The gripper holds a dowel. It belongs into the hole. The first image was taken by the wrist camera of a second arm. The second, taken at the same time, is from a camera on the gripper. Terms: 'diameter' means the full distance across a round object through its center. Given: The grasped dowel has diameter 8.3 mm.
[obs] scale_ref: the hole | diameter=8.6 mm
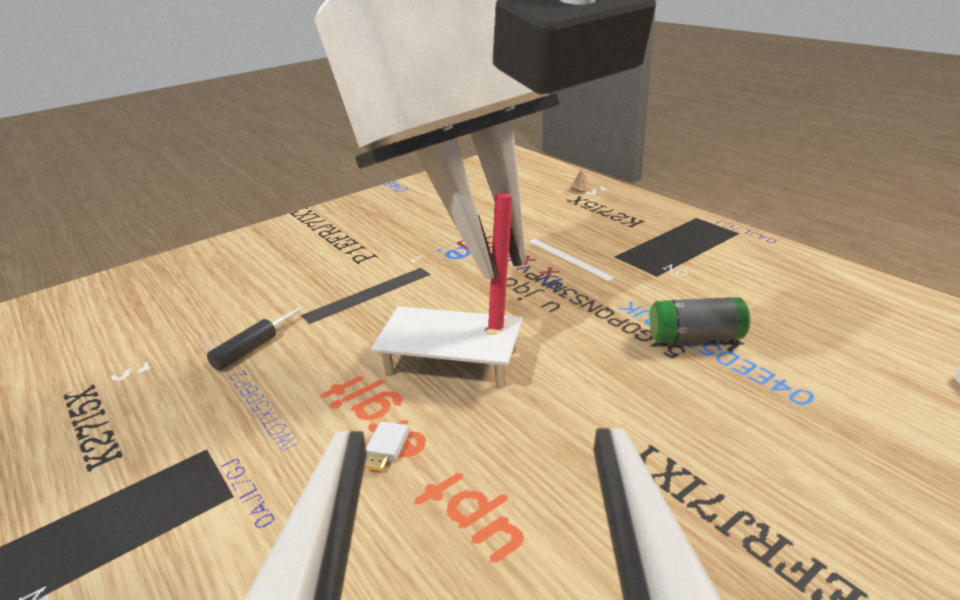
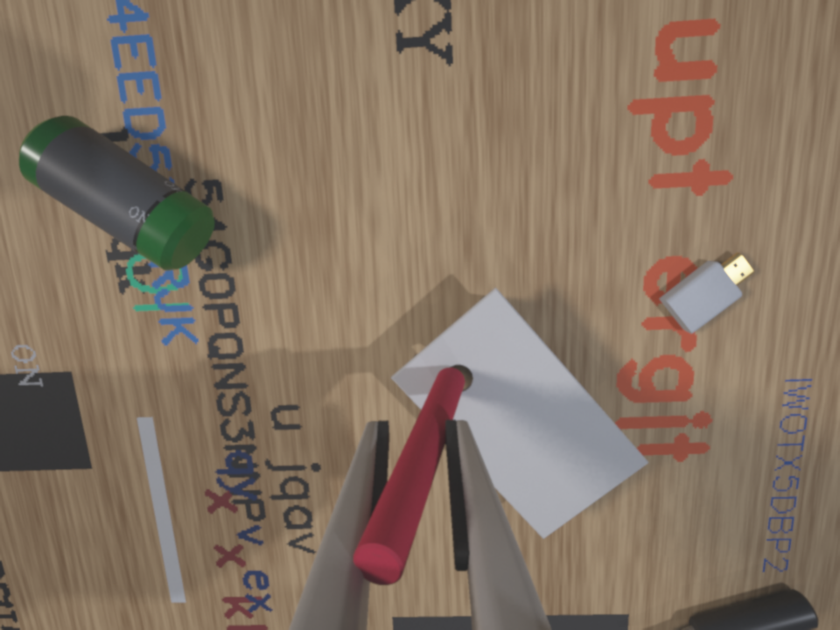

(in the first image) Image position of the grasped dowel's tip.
(495, 327)
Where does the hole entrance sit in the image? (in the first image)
(492, 330)
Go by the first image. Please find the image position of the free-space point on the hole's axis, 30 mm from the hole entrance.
(489, 279)
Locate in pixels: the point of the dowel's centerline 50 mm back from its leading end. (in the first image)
(501, 232)
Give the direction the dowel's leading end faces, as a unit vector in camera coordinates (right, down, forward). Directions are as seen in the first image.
[-0.05, 0.94, 0.35]
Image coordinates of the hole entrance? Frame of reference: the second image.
(458, 378)
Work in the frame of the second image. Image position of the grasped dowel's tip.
(450, 379)
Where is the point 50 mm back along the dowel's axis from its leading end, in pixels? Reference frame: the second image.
(407, 490)
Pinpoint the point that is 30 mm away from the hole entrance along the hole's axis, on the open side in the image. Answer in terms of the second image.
(464, 421)
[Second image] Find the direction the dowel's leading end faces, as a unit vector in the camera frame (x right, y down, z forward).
[0.23, -0.32, 0.92]
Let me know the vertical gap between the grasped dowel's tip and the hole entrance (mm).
1 mm
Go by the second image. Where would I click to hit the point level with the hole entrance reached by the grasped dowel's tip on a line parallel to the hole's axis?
(450, 378)
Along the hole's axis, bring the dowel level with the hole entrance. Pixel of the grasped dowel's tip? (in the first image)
(495, 328)
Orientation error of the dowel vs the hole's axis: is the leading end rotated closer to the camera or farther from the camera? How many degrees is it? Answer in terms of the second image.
closer, 5°
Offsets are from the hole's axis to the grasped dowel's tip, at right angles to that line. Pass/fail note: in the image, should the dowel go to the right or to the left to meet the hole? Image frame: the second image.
To the right
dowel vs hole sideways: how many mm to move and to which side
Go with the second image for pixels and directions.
2 mm, right
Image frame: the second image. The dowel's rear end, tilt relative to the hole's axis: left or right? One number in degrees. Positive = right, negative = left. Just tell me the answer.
-12
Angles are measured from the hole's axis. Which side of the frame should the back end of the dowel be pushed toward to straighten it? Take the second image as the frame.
Right
